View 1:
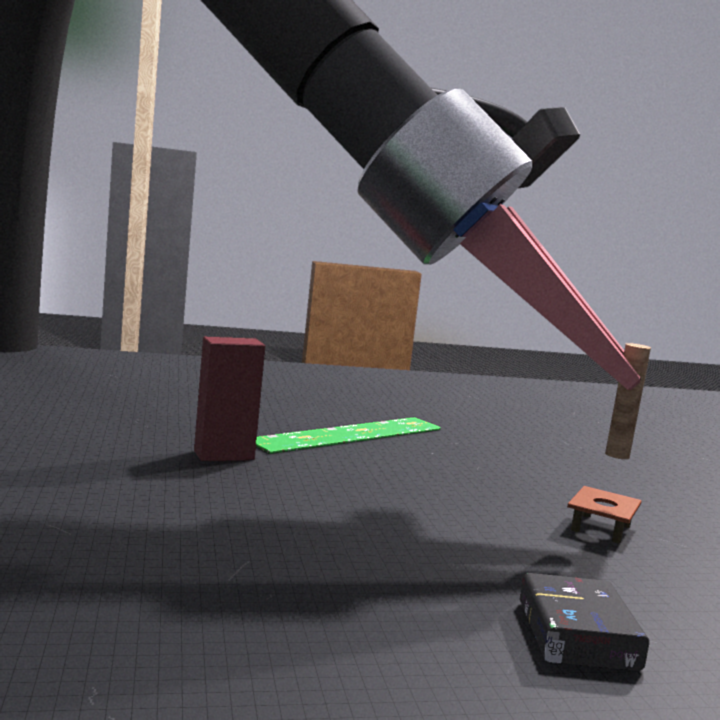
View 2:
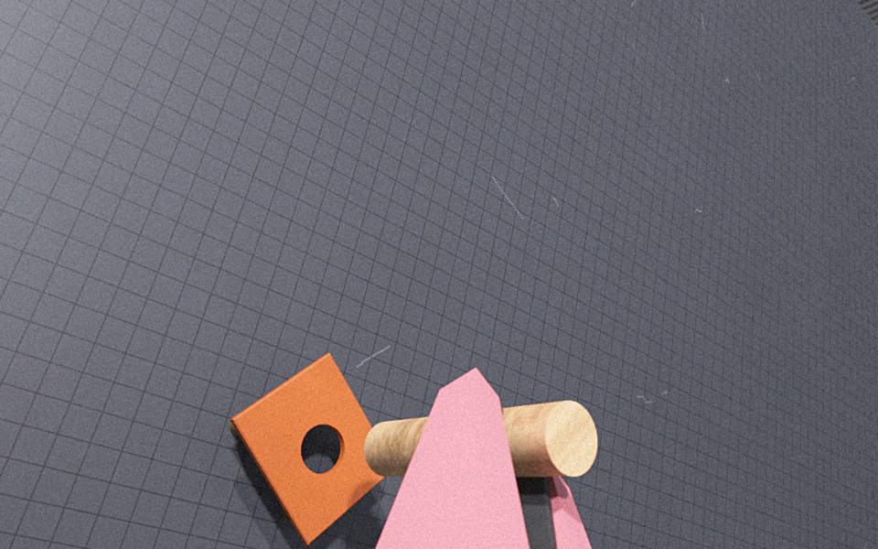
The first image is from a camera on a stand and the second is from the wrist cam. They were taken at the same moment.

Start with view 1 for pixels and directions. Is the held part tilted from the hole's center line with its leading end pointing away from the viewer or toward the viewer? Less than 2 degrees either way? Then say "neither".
neither
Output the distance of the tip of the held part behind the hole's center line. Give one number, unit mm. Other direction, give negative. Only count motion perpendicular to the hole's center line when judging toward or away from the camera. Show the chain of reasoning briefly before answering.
View 1: leading end at (617, 455), hole at (605, 502)
View 2: leading end at (387, 449), hole at (323, 448)
Let g be the gap along the axis, d the offset away from view 1's camera, and s the offset to the right in view 1
s ≈ 2.0 mm
In view 1 it looks 26.9 mm out along the axis: 0.95 g + 0.3 d = 26.9
In view 2 it looks 15.9 mm out along the axis: 0.46 g - 0.6 d + 0.65 s = 15.9
Solving: g = 29.0 mm, d = -2.1 mm
Answer: -2.1
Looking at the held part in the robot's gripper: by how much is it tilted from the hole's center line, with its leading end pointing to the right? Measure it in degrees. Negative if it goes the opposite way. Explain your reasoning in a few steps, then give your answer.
Leading end at (617, 455)
50 mm back along its center line: (633, 369)
If it were straight, that would be at (632, 369)
The difference has a component of 1.6 px to the right
At about 1.9 px/mm, that's 1.6 / 1.9 = 0.8 mm
Its tail end leans asin(0.8 / 50) = 1° that way, so its leading end points to the left
Answer: -1
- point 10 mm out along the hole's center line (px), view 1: (608, 485)
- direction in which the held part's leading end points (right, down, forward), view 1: [-0.13, 0.98, 0.16]
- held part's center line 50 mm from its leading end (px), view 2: (522, 441)
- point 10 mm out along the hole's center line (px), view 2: (340, 448)
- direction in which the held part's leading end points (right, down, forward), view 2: [-0.59, 0.22, 0.78]
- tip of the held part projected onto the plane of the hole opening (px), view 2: (332, 450)
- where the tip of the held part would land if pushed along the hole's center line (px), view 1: (608, 504)
